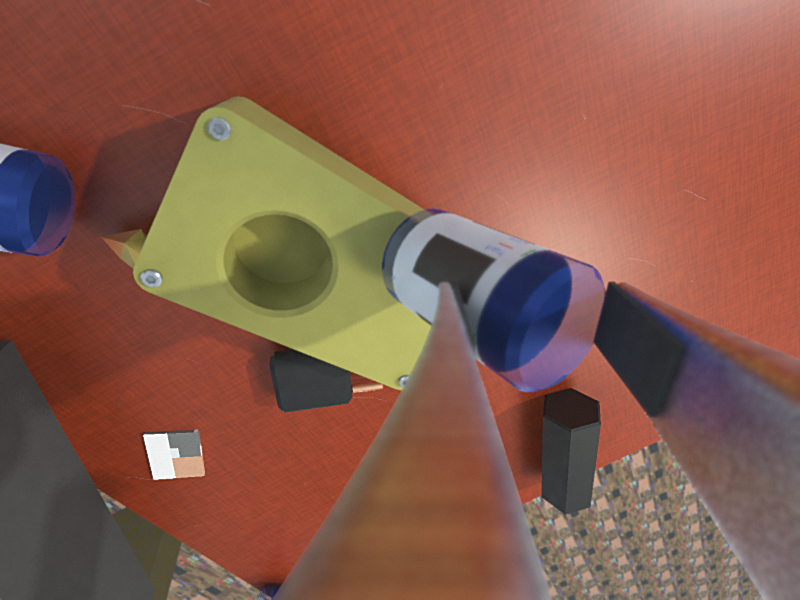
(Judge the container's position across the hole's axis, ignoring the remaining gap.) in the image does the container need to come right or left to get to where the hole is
left
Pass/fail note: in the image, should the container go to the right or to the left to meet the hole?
To the left
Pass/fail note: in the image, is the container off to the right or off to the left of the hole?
Off to the right
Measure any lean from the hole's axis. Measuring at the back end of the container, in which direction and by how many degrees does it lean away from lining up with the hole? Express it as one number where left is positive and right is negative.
-22°
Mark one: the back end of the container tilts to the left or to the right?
right
